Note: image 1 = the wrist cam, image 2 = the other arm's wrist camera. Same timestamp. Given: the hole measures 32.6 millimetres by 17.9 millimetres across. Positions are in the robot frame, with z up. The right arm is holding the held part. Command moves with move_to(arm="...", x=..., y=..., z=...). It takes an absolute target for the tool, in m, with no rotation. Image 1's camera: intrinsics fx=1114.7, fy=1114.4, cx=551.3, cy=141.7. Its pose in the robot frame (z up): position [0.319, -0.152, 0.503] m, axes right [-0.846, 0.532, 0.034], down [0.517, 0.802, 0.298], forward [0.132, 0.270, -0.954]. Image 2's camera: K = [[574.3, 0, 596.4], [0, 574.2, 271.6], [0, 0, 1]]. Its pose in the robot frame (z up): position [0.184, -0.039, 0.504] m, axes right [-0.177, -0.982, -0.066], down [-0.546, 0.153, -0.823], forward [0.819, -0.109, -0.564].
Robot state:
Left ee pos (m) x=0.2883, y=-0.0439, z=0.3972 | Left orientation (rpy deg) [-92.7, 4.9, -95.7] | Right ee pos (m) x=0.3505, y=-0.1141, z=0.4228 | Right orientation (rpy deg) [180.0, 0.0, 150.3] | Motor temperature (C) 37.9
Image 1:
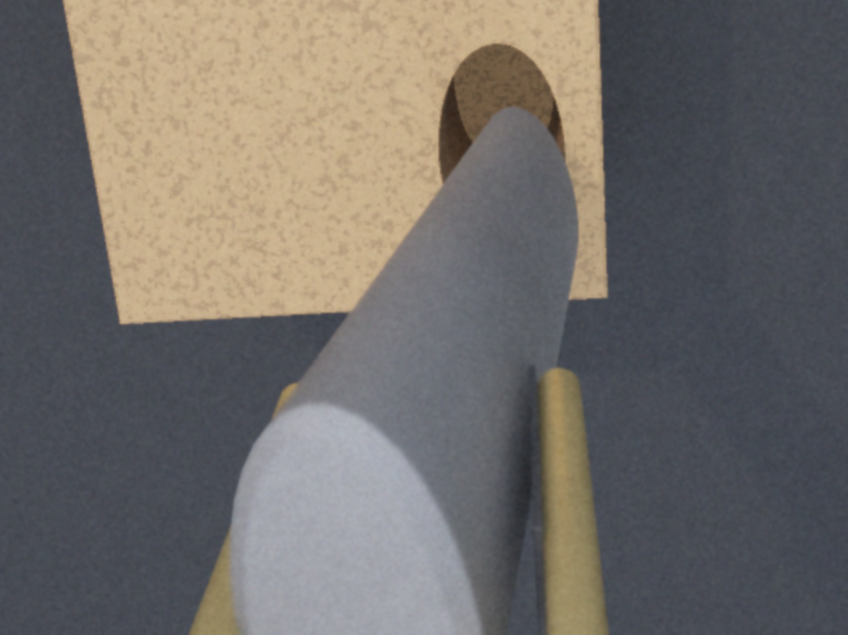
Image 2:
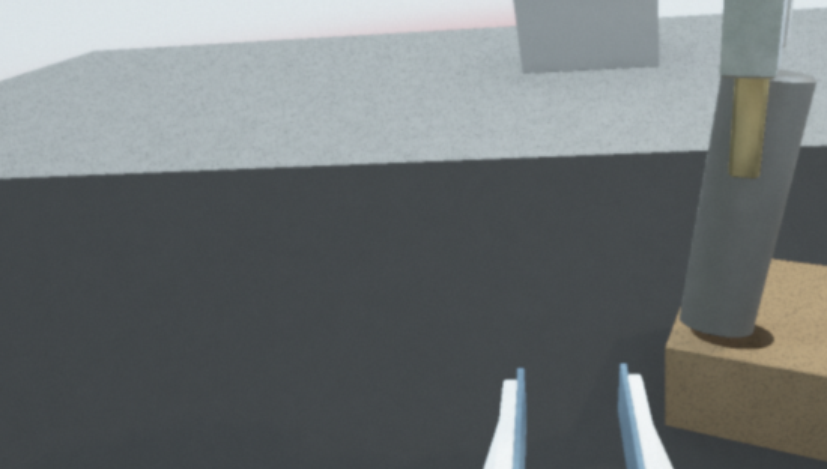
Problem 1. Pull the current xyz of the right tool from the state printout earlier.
x=0.3505, y=-0.1141, z=0.4228
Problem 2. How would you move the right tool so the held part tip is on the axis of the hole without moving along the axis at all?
move_to(arm="right", x=0.3503, y=-0.1209, z=0.4228)
